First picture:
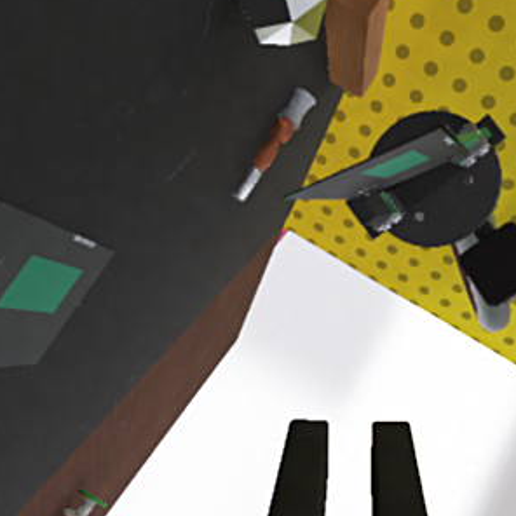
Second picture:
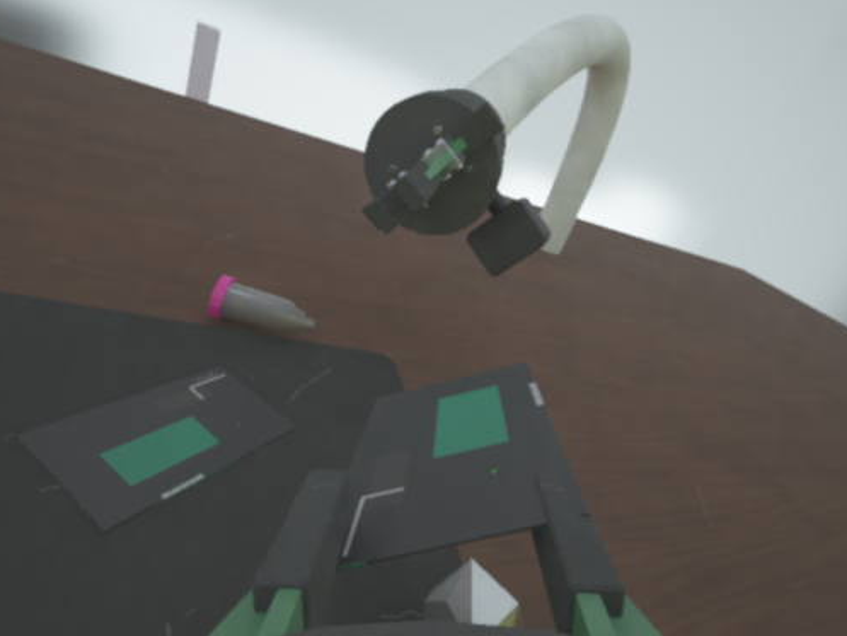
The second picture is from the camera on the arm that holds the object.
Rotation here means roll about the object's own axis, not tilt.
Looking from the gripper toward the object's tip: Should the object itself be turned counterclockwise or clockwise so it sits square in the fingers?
clockwise
